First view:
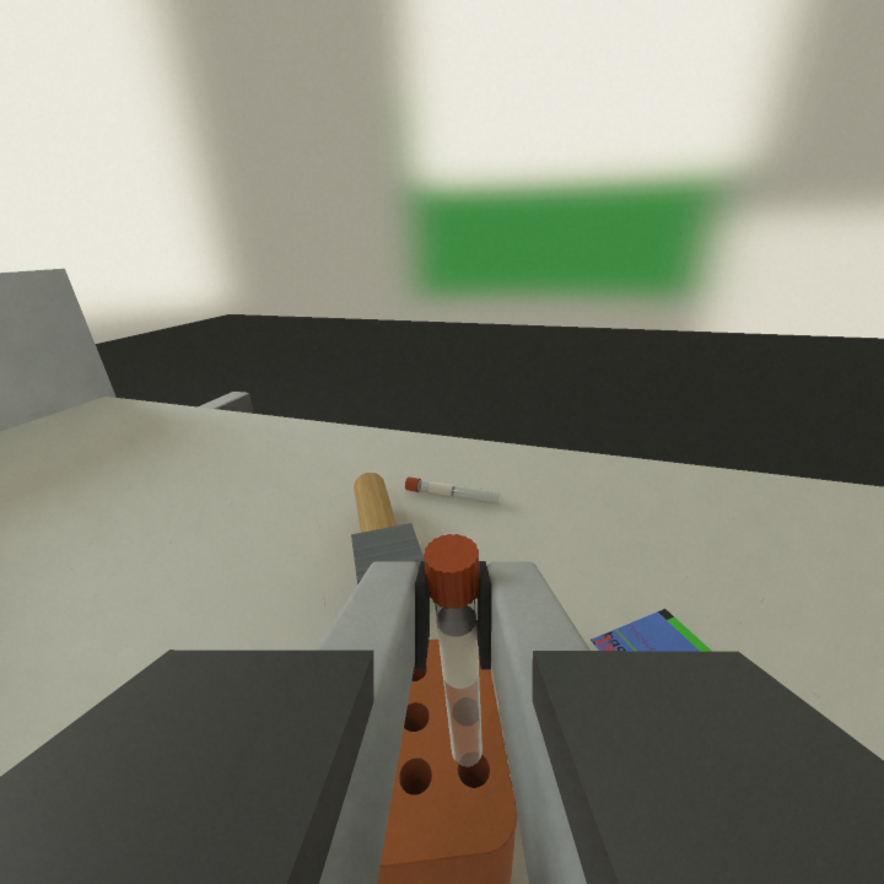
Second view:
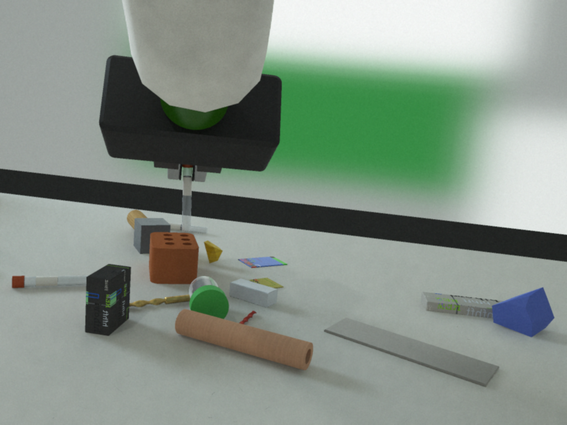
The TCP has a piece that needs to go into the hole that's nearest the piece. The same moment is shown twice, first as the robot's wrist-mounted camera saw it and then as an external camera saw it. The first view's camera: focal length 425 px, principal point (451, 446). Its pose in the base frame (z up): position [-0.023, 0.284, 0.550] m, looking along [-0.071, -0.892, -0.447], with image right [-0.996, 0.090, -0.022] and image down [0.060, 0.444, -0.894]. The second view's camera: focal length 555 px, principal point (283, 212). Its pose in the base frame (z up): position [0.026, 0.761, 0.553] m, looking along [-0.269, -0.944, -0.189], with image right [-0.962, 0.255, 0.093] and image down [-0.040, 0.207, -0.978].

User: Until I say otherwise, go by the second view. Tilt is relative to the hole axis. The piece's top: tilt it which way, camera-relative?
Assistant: Away from the camera.
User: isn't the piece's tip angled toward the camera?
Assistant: no
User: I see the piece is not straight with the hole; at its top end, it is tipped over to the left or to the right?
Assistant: It is tipped to the left.
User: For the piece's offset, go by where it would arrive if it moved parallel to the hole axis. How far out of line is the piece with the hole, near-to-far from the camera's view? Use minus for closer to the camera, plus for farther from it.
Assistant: -3 mm
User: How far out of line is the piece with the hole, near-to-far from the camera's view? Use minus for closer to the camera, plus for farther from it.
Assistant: -3 mm
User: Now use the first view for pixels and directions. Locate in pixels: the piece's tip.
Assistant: (467, 750)
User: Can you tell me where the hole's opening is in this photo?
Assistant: (473, 769)
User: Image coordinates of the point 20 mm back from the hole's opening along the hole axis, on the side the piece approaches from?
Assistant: (473, 729)
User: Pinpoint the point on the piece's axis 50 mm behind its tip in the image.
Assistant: (457, 632)
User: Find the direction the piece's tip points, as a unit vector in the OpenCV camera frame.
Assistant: [0.06, 0.87, 0.49]
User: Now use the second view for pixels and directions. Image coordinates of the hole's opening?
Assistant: (187, 243)
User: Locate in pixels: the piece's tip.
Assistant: (186, 230)
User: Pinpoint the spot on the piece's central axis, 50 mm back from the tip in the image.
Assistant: (187, 181)
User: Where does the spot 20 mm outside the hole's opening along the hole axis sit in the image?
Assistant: (188, 224)
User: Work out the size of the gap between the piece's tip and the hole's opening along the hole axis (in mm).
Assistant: 15 mm
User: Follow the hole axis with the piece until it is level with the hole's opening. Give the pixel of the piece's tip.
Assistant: (185, 244)
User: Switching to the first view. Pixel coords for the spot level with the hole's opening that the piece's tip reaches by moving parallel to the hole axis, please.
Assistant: (467, 779)
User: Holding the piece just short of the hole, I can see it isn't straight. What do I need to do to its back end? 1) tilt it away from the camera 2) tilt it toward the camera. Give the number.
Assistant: 1
